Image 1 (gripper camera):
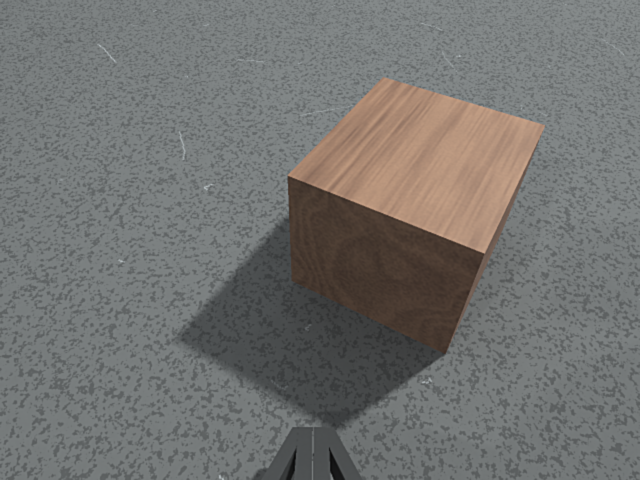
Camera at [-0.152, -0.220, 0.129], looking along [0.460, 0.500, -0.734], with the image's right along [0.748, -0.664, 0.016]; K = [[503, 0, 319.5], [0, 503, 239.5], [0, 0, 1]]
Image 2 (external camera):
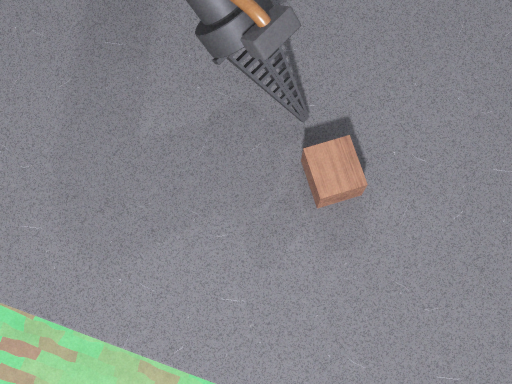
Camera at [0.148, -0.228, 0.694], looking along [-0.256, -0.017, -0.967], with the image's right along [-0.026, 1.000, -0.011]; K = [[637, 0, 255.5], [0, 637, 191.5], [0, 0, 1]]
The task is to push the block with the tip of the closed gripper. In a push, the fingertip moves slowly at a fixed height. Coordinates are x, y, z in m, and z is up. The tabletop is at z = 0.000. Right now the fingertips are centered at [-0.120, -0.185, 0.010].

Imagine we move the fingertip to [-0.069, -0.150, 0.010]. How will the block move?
It slides, and turns clockwise by about 15° (seen from above).

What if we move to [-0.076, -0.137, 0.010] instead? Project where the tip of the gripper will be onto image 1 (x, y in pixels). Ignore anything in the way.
[318, 235]

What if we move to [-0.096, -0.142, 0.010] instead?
[278, 276]

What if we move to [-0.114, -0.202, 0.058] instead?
[414, 367]
